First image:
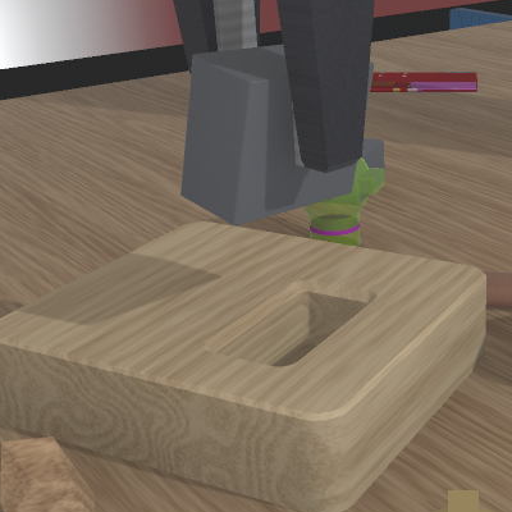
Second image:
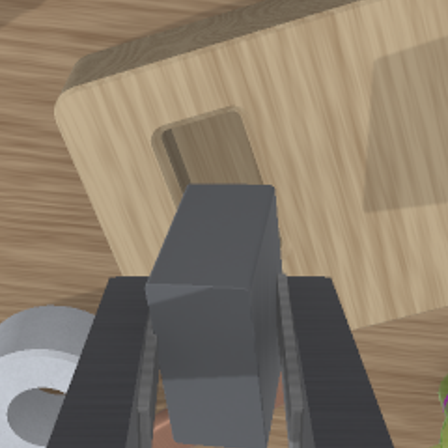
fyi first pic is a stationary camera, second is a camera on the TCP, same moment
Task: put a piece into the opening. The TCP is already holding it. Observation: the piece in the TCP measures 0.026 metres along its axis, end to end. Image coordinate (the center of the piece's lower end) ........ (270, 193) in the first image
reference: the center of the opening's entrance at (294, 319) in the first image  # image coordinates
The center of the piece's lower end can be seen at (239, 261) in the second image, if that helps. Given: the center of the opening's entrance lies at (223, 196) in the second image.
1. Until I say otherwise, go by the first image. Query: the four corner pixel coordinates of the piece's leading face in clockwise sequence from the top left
(178, 194), (299, 165), (354, 192), (235, 226)
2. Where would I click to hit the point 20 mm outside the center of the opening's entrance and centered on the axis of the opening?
(287, 226)
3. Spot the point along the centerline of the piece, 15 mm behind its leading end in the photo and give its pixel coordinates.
(279, 119)
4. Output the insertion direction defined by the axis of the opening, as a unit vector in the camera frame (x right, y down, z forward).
[0.01, 0.90, 0.43]
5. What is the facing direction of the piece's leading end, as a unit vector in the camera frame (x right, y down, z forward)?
[-0.19, 0.86, 0.48]
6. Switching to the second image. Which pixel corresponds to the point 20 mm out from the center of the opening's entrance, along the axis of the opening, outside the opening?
(224, 249)
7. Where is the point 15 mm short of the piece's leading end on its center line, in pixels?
(222, 319)
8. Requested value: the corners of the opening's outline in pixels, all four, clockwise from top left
(158, 136), (238, 112), (285, 253), (210, 273)
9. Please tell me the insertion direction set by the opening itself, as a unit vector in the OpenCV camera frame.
[0.00, -0.40, 0.92]
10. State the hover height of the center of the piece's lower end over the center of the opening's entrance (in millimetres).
26.5
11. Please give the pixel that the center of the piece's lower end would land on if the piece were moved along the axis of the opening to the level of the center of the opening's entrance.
(236, 188)
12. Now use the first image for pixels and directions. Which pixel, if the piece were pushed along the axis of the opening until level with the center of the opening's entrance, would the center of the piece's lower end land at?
(279, 318)
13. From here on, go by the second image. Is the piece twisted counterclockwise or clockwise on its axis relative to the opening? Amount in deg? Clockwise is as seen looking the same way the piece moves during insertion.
12 degrees clockwise
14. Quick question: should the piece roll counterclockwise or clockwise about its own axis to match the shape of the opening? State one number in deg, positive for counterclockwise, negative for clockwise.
12
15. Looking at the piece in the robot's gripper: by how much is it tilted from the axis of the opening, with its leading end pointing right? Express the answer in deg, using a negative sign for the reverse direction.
11
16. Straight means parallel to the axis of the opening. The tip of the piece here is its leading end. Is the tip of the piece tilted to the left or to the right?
The tip is tilted to the right.
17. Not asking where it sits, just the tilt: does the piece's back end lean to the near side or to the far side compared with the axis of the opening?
Far side
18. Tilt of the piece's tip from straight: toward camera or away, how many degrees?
Toward, 5°
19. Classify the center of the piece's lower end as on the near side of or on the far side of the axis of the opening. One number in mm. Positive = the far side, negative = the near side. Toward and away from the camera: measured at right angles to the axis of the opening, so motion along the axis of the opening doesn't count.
-1.7
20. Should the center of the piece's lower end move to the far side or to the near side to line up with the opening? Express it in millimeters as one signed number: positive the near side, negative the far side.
-1.7
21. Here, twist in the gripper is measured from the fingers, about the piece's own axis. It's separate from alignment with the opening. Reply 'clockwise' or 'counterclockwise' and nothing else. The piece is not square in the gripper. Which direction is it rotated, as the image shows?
counterclockwise
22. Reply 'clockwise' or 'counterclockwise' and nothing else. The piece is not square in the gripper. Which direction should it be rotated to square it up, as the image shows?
clockwise
